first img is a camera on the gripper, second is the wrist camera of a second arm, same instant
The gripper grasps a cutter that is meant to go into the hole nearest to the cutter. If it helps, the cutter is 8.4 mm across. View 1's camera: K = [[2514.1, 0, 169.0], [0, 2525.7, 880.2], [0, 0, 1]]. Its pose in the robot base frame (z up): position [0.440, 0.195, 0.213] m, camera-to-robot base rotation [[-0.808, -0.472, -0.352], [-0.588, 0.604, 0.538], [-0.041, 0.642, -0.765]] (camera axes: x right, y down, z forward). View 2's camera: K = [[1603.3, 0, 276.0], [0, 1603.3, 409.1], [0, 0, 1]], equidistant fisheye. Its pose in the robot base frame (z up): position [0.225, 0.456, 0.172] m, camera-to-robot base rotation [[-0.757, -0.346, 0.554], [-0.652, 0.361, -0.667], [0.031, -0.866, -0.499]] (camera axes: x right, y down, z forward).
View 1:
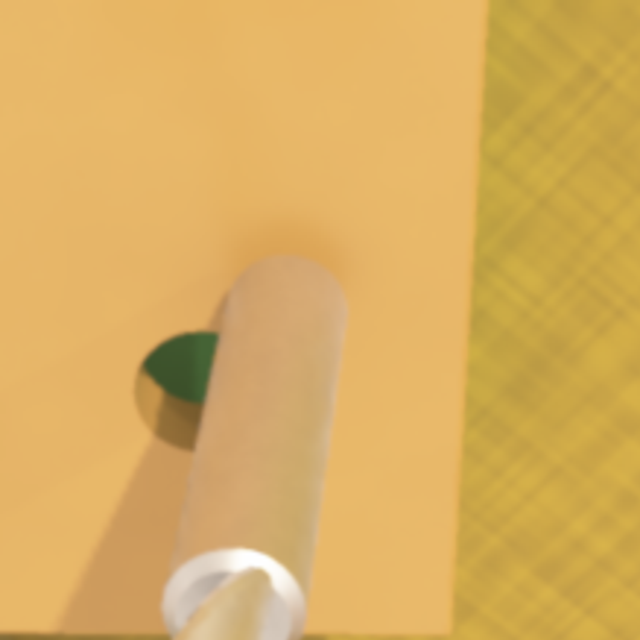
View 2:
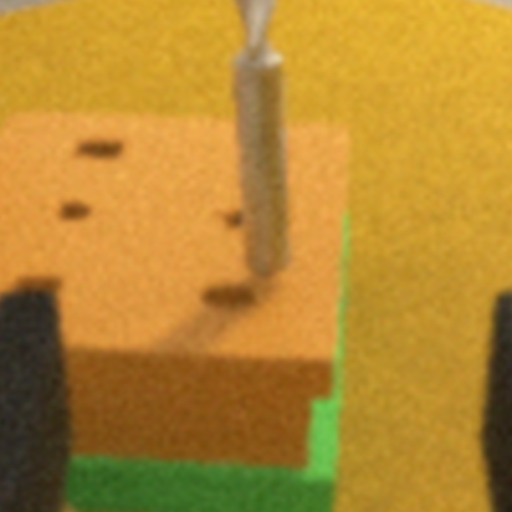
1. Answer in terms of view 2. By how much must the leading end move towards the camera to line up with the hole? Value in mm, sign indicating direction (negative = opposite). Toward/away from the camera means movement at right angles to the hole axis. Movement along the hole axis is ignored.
+8

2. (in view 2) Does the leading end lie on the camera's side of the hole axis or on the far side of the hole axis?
Far side

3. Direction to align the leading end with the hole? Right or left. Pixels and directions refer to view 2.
Left

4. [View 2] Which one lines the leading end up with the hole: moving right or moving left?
Left

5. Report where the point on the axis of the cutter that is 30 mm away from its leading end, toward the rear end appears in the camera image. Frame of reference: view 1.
(247, 534)

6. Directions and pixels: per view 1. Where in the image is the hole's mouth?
(201, 392)

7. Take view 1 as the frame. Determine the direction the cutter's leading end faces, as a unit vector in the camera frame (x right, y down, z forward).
[0.12, -0.64, 0.76]

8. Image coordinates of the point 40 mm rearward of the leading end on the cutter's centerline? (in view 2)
(256, 50)

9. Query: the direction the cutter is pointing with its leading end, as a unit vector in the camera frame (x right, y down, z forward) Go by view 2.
[0.04, 0.87, 0.49]

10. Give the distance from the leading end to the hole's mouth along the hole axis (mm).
2 mm

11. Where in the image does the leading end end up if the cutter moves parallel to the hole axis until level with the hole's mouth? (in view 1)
(288, 291)

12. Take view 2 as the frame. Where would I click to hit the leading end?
(267, 268)

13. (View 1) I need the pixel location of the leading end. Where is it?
(287, 305)

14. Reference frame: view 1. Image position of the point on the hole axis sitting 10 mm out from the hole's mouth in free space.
(196, 464)

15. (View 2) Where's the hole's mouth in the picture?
(228, 296)

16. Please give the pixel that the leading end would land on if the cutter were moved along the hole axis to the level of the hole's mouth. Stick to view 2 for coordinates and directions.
(267, 279)

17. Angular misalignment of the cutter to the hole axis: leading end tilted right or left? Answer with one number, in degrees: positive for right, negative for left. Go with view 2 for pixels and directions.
+4

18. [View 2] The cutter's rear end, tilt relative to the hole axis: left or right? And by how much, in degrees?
Left, 4°
